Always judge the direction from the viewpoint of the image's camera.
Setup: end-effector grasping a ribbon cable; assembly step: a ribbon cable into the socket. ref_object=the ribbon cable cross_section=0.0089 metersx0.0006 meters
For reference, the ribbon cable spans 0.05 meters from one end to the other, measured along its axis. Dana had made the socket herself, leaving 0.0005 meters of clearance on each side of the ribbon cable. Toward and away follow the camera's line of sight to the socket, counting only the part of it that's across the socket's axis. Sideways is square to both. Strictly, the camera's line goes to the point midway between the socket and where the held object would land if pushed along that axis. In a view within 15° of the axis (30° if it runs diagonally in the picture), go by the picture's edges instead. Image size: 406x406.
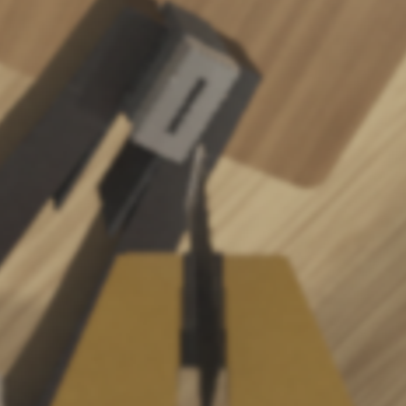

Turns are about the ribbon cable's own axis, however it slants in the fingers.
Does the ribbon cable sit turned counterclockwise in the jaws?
no
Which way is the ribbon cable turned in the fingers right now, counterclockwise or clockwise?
clockwise
